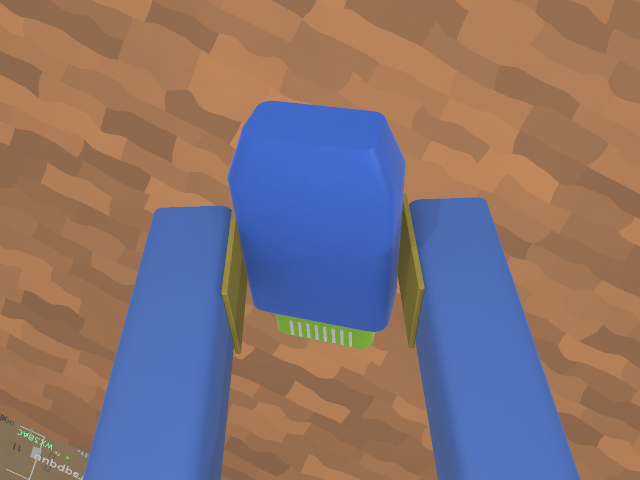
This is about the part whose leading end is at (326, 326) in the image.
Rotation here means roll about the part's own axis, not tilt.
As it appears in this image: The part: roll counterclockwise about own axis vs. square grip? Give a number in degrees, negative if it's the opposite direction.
-17
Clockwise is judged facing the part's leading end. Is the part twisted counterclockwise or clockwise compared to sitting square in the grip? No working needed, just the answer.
Counterclockwise
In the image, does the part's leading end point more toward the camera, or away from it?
Away
